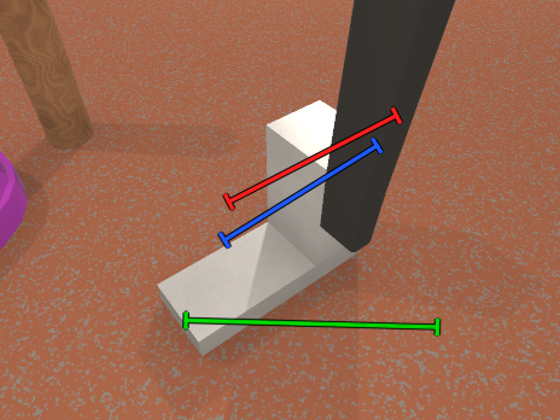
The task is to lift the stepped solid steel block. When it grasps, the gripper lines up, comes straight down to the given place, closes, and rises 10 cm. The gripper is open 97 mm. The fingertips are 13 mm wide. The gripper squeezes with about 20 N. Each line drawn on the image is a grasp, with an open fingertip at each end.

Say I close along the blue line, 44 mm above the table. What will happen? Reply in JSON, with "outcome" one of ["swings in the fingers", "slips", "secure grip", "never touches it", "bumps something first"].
{"outcome": "secure grip"}
